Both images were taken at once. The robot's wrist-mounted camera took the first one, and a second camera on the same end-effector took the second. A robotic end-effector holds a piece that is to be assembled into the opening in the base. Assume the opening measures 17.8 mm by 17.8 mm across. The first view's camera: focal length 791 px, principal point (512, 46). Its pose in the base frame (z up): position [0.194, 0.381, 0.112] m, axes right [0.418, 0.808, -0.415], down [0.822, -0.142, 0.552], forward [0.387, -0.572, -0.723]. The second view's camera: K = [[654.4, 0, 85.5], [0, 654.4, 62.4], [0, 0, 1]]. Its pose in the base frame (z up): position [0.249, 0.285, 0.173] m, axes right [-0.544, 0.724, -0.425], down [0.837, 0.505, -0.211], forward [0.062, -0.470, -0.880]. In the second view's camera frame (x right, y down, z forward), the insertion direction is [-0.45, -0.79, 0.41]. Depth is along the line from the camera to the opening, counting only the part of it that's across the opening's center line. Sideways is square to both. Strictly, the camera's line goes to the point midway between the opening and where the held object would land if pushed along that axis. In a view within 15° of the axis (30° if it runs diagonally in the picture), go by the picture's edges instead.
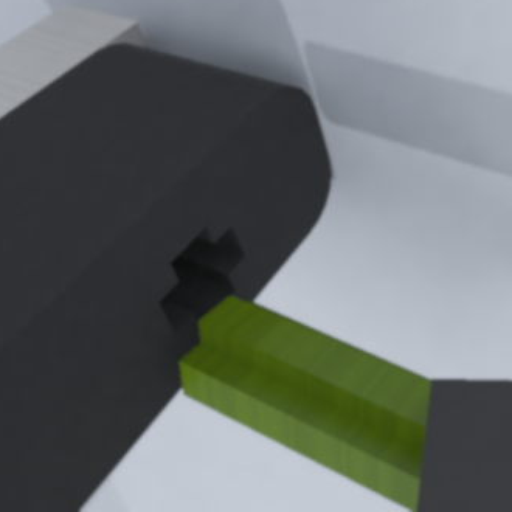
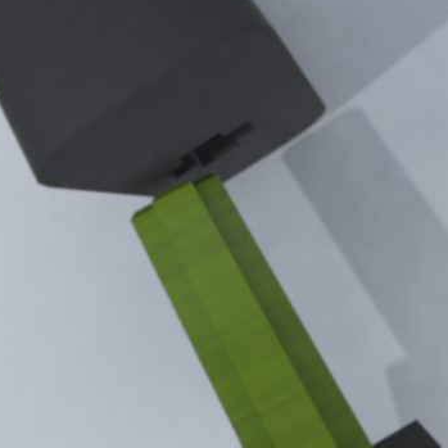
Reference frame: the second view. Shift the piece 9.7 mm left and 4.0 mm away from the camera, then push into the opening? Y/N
No. That move goes the wrong way. Swing the piece's rear end 2 degrees right, pivoting on its tip. Roll it 15 degrees counterclockwise, as seen from its rear end. Shift the piece 9.7 mm right and 4.0 mm away from the camera. Then push it straight in.
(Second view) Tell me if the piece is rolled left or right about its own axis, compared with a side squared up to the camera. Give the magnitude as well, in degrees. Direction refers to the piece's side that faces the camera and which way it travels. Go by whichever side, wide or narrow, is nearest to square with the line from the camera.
0 degrees
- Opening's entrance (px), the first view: (204, 278)
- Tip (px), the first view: (213, 343)
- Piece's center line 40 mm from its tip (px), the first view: (412, 437)
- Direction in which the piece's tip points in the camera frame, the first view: [-0.90, -0.23, 0.36]
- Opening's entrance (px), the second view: (210, 151)
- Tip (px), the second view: (172, 195)
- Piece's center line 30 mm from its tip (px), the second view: (265, 370)
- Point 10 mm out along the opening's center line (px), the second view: (241, 200)
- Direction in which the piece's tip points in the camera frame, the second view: [-0.42, -0.81, 0.41]
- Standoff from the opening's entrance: 4.0 mm
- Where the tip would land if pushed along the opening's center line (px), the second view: (161, 175)
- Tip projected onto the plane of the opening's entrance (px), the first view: (195, 335)
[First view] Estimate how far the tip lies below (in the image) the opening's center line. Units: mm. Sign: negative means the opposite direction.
9.0
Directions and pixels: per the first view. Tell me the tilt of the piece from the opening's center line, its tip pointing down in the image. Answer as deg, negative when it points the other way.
-1
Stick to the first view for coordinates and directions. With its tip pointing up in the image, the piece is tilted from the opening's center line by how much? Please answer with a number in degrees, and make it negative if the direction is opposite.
1
